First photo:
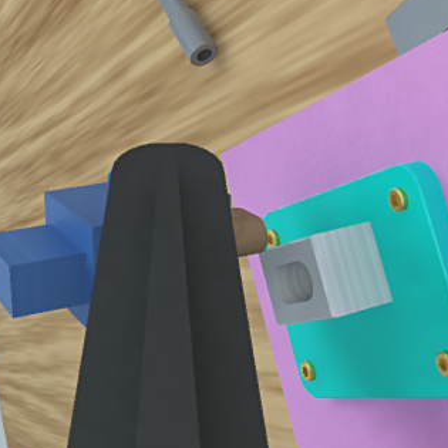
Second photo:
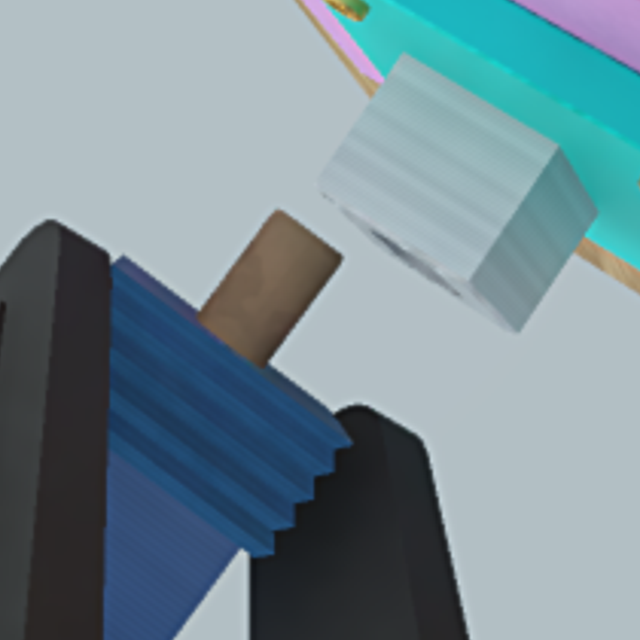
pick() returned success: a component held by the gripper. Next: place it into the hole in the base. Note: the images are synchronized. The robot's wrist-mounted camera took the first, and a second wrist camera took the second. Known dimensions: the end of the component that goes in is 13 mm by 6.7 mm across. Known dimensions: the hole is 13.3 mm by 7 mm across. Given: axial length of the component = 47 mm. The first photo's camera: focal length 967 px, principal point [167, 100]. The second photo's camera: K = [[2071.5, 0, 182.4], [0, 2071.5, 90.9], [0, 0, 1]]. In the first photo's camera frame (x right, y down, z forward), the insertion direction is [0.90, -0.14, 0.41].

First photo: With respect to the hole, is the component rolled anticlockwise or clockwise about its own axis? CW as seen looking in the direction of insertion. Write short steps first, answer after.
Across its tip, its midline runs from [250, 212] to [251, 246]
Matched to the hole, that would run from [247, 212] to [254, 246]
So it's rolled about 24° clockwise
=> Clockwise
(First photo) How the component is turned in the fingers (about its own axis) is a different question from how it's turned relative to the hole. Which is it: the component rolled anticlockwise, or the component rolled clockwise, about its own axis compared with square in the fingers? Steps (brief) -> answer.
Across its tip, its midline runs from [250, 212] to [251, 246]
Square in the fingers, that would run from [252, 214] to [248, 244]
So it's rolled about 17° anticlockwise
=> Anticlockwise
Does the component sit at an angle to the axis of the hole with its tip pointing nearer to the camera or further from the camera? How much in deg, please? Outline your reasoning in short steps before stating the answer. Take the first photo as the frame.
Tip at [250, 229]
30 mm back along its center line: [94, 257]
If it were straight, that would be at [96, 265]
The difference has a component of 0.2 px further from the camera
At about 1.9 px/mm, that's 0.2 / 1.9 = 0.1 mm
Its rear end leans asin(0.1 / 30) = 0° that way
=> 0 degrees
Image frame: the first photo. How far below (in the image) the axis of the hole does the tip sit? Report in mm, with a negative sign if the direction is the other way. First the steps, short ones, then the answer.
Tip at [250, 229], hole at [292, 283]
Gap along the axis ≈ 2.2 mm
Pushed straight in, it lands at [261, 226]
Its miss has a component of 62.0 px toward the top of the picture
Scale that way ≈ 5.72 px/mm
Offset = 62.0 / 5.72 = 10.8 mm
=> -10.8
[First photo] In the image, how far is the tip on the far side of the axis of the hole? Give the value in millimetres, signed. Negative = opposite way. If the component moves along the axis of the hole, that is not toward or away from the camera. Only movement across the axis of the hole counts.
6.0
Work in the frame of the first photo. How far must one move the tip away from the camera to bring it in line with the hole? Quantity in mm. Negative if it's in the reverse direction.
-6.0
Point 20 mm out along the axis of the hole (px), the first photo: [190, 309]
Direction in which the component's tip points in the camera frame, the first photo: [0.91, -0.10, 0.40]
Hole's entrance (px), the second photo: [417, 264]
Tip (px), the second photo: [310, 232]
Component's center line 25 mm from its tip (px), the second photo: [125, 480]
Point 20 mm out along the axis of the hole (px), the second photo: [270, 482]
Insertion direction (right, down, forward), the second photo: [0.57, -0.82, 0.06]
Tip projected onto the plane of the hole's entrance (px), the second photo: [325, 209]
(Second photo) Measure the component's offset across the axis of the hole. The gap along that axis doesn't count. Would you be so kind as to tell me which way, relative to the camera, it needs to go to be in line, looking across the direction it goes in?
Toward the camera
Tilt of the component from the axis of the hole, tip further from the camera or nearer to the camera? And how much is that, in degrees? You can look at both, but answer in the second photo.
Nearer, 1 degree
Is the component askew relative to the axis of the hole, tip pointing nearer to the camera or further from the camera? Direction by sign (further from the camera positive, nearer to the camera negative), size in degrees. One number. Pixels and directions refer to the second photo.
-1
